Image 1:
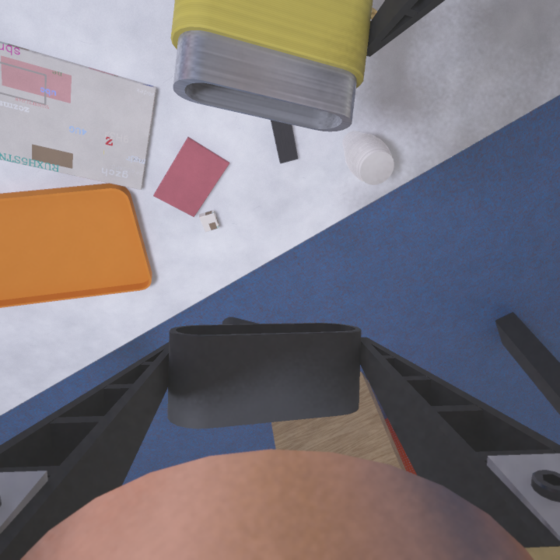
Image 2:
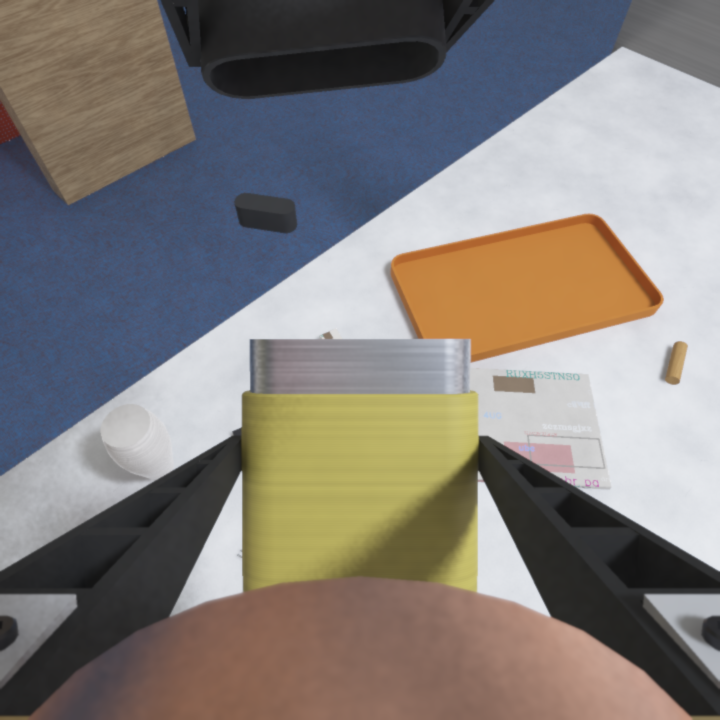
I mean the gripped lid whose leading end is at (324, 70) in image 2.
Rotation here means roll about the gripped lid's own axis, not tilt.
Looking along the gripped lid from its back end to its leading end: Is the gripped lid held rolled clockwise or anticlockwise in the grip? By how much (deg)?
Clockwise, 17°
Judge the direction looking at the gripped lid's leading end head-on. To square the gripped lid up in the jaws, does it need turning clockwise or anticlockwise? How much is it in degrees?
Clockwise, 17°
